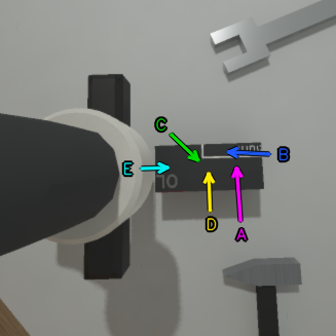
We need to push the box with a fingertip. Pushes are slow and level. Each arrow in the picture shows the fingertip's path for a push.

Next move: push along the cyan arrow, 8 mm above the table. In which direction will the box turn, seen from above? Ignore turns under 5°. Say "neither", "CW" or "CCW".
neither
